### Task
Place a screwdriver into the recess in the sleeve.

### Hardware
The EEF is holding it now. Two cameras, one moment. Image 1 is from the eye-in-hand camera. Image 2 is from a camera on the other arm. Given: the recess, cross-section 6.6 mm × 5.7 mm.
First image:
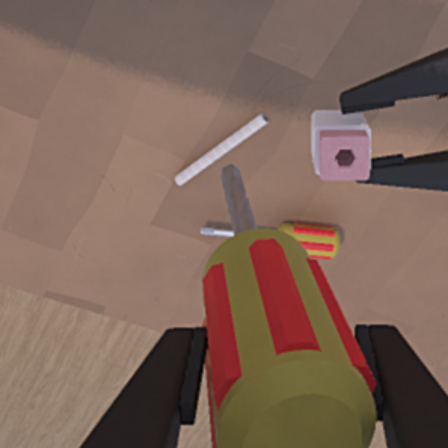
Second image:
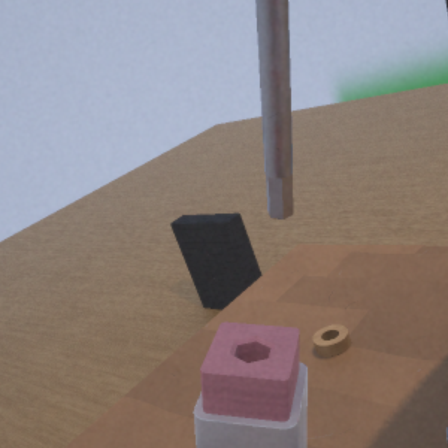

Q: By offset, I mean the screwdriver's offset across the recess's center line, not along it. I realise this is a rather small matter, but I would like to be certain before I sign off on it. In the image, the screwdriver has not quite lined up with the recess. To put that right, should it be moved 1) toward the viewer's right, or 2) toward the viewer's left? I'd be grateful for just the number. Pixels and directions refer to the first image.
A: 1
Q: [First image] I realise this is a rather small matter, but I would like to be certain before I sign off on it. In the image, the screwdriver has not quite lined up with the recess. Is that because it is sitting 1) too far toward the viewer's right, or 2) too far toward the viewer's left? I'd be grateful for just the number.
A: 2
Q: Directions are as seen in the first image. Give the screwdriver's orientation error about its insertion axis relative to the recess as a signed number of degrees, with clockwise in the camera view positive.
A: -20°
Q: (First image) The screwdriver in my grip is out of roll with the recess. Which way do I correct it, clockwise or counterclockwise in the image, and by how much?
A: Clockwise, by 20°.
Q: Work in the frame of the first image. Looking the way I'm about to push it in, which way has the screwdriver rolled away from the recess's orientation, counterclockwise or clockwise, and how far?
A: Counterclockwise, 20°.
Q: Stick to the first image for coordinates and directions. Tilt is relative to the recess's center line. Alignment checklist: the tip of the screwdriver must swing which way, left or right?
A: right
